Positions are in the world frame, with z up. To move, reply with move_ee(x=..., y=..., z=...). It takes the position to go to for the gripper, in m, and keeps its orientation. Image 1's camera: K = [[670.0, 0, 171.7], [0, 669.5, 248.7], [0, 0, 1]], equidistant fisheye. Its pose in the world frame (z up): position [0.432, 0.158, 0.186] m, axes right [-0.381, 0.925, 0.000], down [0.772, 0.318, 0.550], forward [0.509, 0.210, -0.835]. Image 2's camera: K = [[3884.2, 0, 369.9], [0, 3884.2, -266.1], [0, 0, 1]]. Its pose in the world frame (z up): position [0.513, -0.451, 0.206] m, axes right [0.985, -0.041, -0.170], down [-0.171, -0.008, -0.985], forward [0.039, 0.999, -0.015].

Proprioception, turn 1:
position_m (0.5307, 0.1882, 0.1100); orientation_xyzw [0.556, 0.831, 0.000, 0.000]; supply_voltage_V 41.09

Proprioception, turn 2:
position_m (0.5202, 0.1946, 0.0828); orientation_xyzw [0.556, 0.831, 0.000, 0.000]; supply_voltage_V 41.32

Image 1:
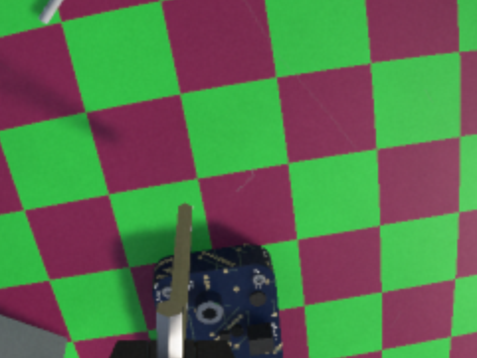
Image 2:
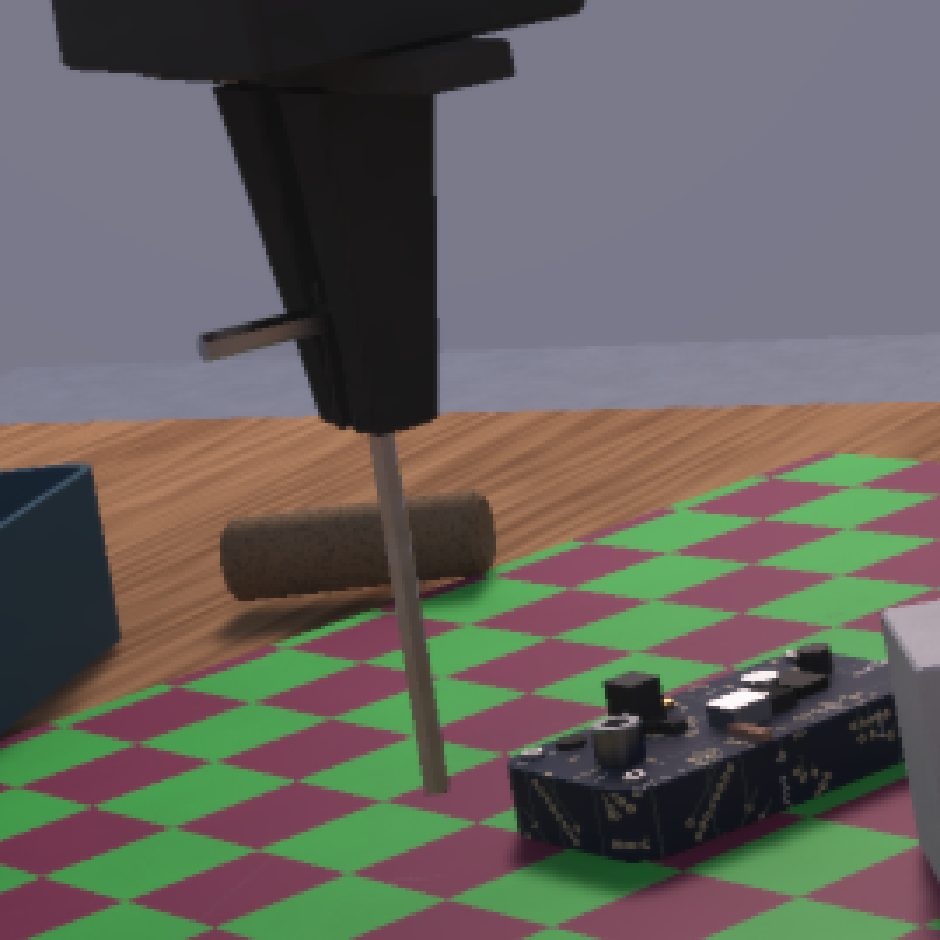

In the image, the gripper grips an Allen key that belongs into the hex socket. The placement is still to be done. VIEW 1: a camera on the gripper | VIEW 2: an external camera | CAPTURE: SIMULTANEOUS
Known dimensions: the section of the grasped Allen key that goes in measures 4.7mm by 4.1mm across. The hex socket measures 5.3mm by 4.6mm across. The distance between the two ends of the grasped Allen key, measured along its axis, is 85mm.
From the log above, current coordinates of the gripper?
(0.5202, 0.1946, 0.0828)
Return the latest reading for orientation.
[0.556, 0.831, 0.000, 0.000]
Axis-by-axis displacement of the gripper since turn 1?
(-0.0105, 0.0064, -0.0272)
